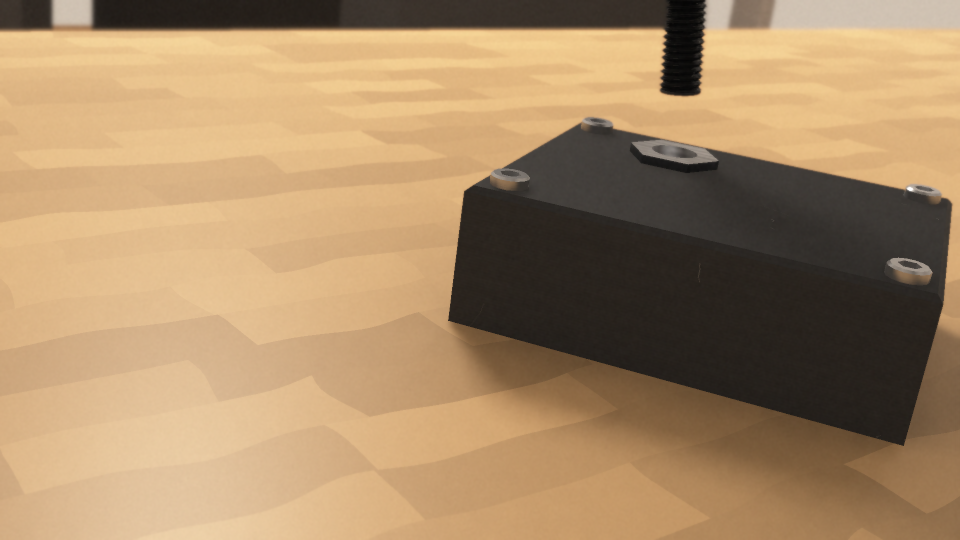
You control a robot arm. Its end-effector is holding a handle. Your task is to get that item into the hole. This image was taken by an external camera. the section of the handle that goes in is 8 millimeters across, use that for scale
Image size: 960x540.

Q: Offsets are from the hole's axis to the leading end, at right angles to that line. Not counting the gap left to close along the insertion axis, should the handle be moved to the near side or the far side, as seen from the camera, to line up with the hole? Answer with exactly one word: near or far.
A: near
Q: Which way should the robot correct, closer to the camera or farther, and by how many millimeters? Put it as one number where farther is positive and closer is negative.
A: -6.2 mm
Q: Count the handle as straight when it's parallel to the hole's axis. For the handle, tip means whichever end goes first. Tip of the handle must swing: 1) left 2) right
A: 1
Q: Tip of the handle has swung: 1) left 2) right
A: 2
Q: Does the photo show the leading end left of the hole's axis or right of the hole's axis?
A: left
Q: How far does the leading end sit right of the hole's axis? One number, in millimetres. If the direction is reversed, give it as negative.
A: -1.0
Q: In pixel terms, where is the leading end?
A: (680, 92)
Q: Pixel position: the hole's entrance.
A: (674, 151)
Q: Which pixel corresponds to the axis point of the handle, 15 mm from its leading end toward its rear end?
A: (685, 11)
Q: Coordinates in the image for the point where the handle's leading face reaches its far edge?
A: (680, 89)
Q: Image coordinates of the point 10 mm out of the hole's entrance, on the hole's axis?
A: (684, 98)
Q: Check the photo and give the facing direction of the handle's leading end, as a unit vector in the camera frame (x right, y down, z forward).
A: [-0.02, 0.95, 0.32]
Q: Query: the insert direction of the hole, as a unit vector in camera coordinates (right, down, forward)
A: [-0.12, 0.93, 0.35]
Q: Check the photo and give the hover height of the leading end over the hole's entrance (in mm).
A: 9.8 mm
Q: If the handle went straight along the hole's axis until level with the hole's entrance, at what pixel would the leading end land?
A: (670, 143)
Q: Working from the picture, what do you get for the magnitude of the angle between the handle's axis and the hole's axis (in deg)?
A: 6°
